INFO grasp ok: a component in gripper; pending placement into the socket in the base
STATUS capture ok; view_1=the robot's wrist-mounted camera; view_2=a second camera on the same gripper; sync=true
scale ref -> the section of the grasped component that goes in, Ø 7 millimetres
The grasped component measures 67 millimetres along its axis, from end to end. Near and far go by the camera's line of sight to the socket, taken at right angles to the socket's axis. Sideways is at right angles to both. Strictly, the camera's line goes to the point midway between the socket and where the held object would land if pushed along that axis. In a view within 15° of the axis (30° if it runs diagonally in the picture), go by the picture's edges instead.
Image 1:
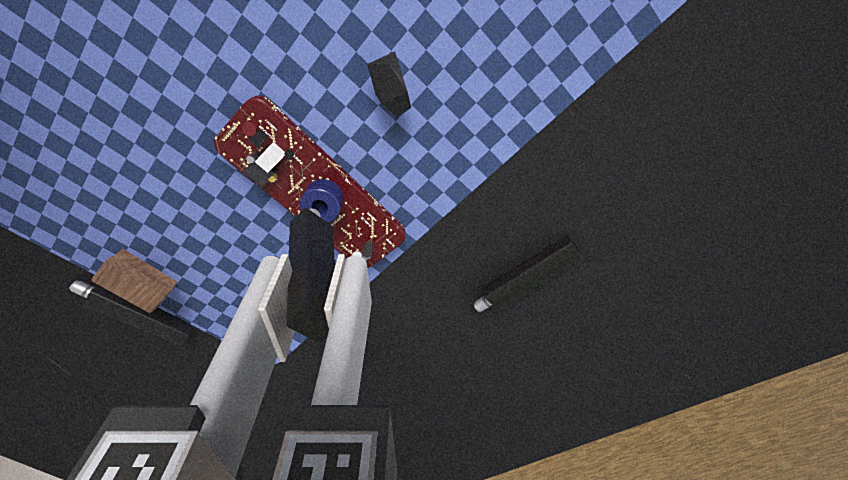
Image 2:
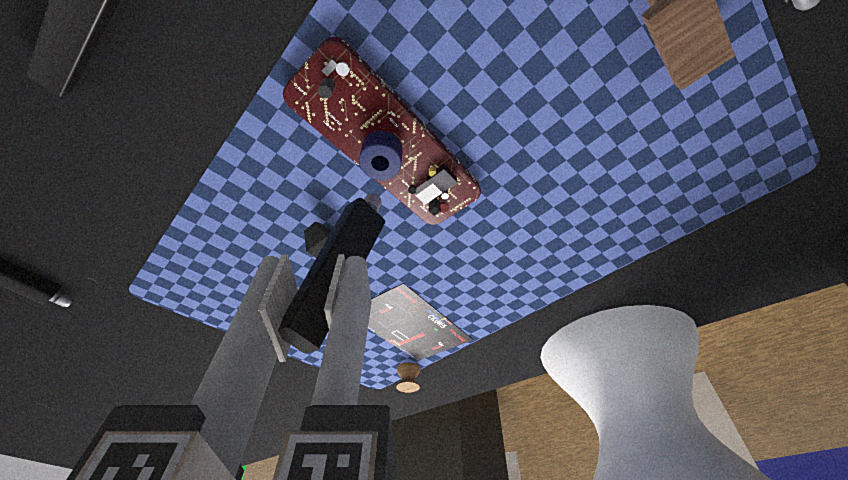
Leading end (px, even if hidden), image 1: (311, 214)
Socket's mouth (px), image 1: (319, 207)
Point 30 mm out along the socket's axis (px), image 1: (302, 242)
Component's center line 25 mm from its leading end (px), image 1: (311, 245)
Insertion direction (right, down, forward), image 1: [0.00, -0.54, 0.84]
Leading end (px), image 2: (374, 198)
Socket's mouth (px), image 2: (380, 163)
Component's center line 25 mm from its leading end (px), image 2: (351, 240)
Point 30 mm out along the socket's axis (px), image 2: (373, 208)
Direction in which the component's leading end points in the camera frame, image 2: [0.25, -0.69, 0.68]
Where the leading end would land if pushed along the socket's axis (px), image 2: (378, 174)
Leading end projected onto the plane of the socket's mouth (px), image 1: (320, 196)
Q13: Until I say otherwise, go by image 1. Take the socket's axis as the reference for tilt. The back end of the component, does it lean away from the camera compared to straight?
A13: No
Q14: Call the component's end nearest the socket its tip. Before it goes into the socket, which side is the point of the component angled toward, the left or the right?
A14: It's angled toward the left.
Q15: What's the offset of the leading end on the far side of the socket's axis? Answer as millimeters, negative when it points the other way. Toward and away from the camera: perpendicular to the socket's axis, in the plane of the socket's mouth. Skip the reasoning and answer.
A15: -5.5
